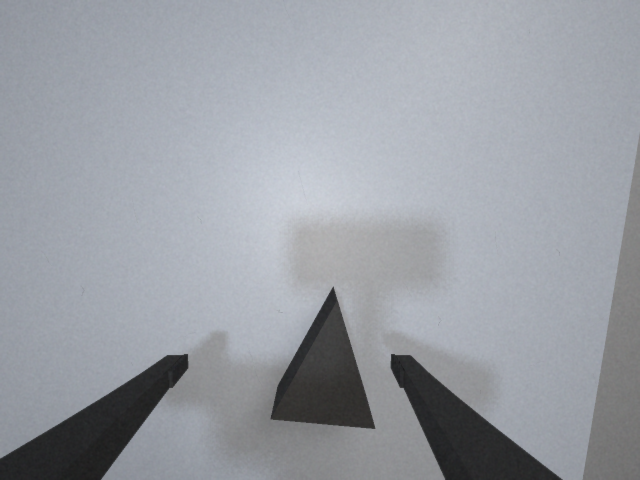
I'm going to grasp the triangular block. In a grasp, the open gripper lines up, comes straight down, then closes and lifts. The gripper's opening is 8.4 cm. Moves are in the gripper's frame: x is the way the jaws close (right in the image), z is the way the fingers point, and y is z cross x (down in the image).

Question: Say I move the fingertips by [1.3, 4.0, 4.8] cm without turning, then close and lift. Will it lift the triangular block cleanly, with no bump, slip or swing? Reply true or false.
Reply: true
